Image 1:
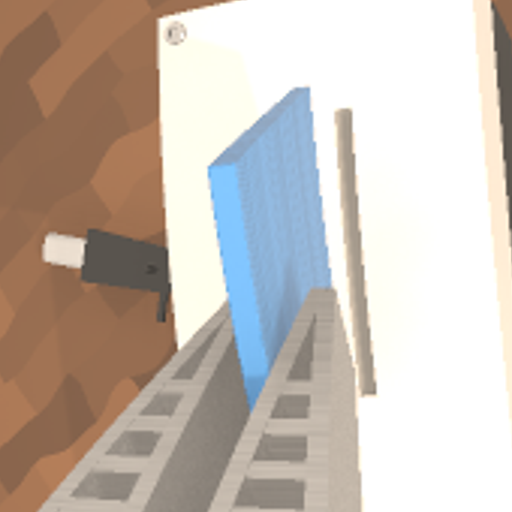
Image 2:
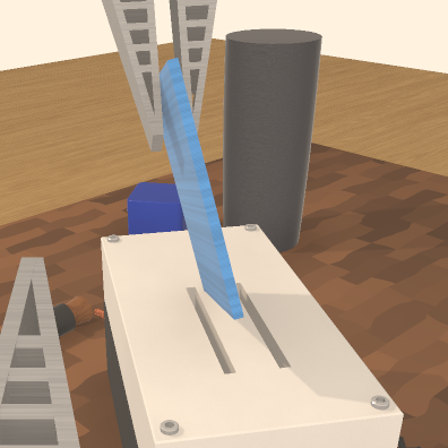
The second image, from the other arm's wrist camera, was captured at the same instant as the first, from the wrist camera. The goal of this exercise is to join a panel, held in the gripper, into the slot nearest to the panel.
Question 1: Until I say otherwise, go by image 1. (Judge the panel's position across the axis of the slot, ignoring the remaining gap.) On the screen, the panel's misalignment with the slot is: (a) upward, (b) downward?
(a) upward

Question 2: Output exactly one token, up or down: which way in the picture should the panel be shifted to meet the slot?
down

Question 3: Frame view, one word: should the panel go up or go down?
down

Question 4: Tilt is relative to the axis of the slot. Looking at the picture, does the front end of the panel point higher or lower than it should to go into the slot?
higher

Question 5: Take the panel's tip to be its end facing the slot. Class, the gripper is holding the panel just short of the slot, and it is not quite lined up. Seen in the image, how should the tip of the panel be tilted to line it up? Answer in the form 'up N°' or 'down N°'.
down 16°

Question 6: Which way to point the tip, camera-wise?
Toward the camera.

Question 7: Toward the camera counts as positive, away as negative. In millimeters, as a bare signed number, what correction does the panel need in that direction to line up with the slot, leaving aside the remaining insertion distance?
4.6

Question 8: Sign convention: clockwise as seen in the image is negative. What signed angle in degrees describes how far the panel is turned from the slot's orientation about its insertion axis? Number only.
-2

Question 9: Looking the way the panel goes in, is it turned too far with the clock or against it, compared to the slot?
With it
